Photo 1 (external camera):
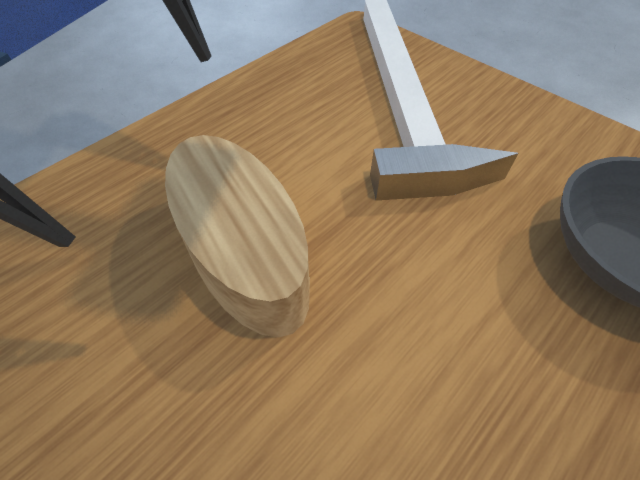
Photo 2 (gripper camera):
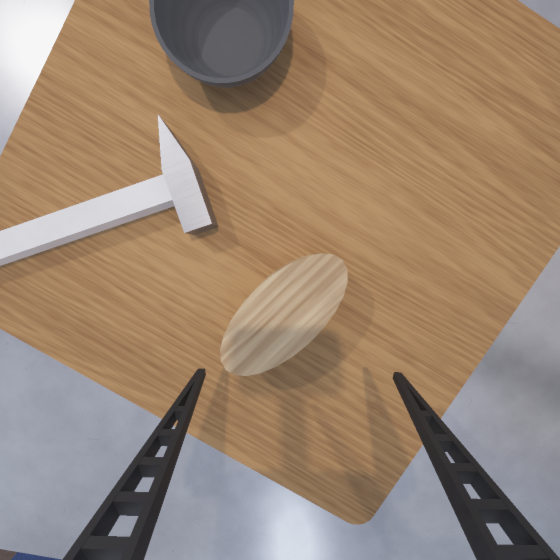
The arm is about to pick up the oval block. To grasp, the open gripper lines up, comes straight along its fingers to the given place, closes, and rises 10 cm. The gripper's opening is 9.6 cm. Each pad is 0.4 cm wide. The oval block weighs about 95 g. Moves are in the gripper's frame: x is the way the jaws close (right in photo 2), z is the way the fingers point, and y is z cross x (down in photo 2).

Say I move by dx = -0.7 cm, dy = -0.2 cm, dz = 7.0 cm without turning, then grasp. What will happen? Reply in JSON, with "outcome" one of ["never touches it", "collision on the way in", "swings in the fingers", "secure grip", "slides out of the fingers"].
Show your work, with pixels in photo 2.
Open fingertips: (220, 300) and (348, 302)
Their height above the table: 1.5 cm
Way in: clear.
The fingers overlap it by 2.3 cm from their tips.
Width at the pads: 7.2 cm
Once gripped, the pads press on it about 10° from head-on.
Weight: about 95 g
Center of mass: (282, 310)
The pads can hold that.
Answer: {"outcome": "secure grip"}

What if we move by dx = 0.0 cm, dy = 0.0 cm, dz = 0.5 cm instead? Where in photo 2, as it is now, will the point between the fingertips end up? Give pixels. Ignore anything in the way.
(298, 365)
